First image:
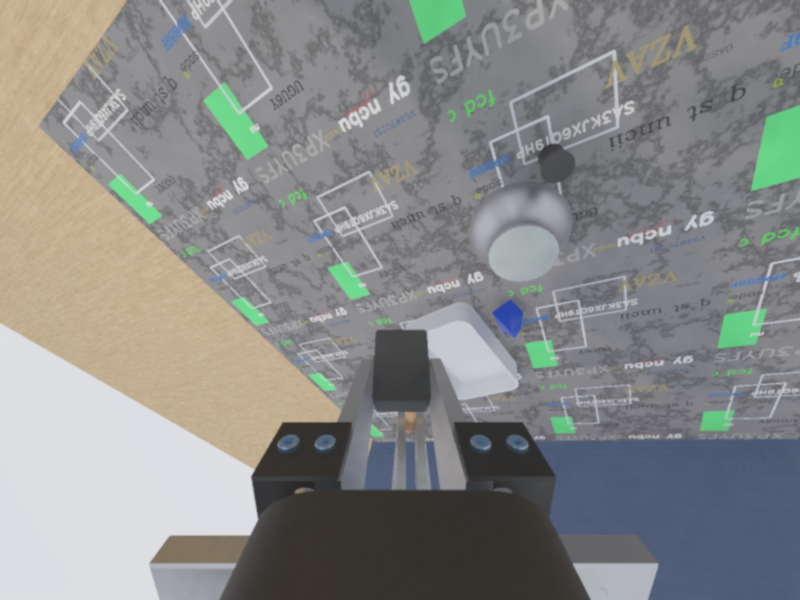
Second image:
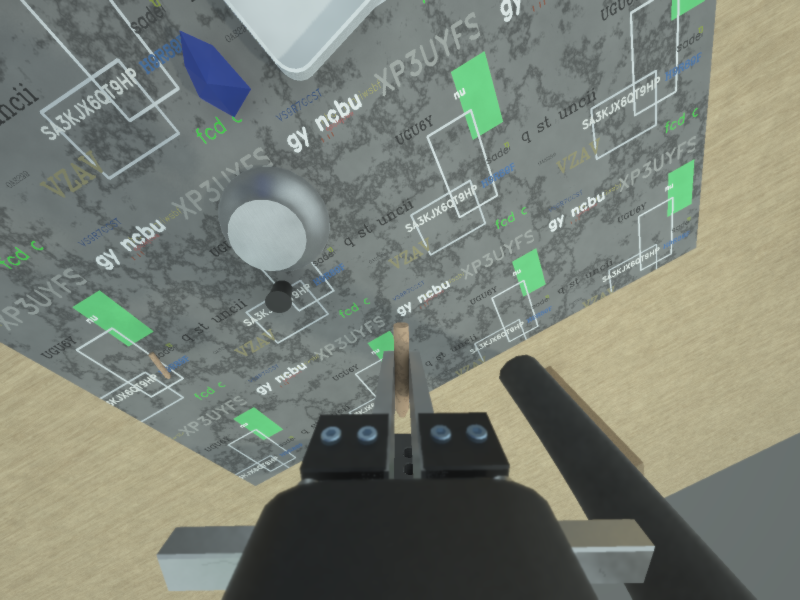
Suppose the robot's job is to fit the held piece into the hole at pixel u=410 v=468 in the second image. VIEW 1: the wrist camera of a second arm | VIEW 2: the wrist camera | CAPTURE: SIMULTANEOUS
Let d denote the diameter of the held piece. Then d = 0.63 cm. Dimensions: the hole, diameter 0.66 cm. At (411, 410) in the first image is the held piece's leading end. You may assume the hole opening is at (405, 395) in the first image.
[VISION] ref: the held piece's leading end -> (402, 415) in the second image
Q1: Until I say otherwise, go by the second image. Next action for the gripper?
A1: Move the held piece 4 mm right and 1 mm towards the camera. Then push it straight in.
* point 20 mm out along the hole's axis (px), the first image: (405, 407)
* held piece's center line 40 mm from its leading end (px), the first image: (409, 426)
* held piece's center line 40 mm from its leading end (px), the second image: (401, 334)
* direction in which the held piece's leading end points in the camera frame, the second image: [0.01, 0.96, 0.29]
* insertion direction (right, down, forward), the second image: [0.01, 0.96, 0.28]
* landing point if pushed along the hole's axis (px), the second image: (402, 467)
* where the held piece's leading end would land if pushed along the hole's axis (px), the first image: (413, 394)
